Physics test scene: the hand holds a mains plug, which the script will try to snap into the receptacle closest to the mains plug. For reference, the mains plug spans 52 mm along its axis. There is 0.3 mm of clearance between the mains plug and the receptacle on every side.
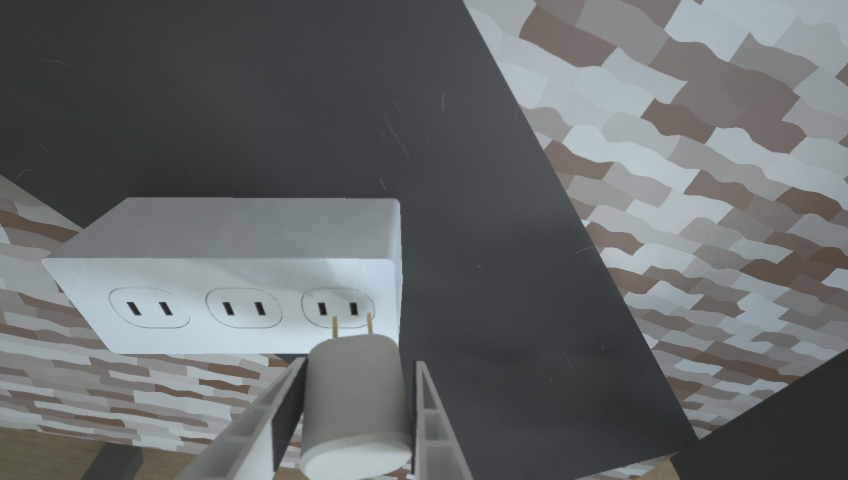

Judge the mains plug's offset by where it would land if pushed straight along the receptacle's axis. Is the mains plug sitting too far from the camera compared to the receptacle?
No

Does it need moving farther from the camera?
Yes.

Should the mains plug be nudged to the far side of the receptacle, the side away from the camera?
Yes

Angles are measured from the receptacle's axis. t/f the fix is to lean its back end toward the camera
false

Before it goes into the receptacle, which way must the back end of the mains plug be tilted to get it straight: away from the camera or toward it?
The back end must be tilted 3° away from the camera.

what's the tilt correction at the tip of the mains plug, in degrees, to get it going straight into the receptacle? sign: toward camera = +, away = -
+3°

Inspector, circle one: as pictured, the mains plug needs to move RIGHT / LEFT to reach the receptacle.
Left

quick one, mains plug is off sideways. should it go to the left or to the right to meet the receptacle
to the left

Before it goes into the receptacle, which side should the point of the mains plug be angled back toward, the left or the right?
It should be angled back toward the right.
